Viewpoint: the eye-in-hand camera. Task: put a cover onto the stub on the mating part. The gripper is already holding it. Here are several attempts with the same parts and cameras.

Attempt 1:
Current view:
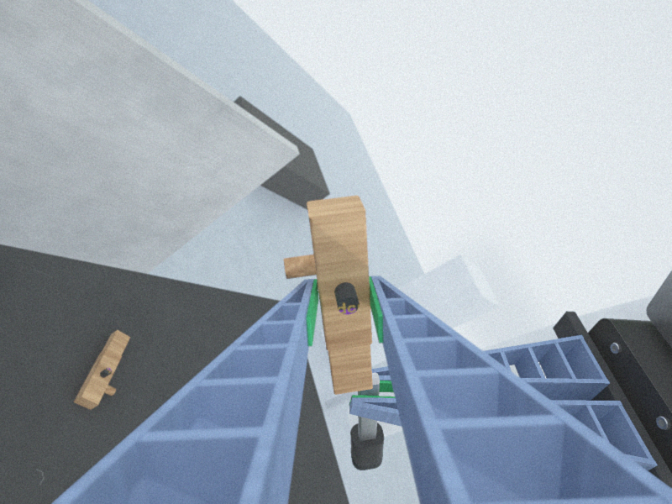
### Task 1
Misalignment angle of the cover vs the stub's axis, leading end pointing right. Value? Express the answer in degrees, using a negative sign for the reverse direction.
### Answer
3

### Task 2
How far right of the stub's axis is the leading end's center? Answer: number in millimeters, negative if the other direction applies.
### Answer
-6.8

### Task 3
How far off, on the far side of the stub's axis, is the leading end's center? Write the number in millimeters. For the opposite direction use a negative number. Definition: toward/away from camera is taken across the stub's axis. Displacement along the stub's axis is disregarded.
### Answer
-2.7

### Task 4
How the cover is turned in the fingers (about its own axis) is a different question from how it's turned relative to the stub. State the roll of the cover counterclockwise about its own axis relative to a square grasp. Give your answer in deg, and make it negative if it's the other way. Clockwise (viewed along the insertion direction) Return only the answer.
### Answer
7
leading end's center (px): (351, 380)
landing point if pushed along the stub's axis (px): (351, 385)

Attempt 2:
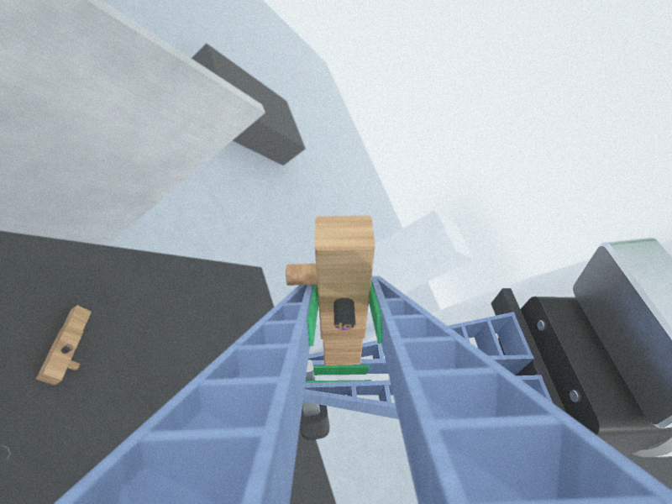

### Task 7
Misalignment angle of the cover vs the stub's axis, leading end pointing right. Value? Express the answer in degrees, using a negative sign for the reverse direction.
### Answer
-1

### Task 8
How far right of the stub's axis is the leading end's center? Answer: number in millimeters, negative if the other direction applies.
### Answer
16.7

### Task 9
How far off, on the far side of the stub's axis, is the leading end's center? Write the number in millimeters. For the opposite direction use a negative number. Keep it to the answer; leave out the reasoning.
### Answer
3.2

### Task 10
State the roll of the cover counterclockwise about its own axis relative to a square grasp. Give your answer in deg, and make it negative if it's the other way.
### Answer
0
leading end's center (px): (341, 352)
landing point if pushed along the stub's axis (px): (342, 354)
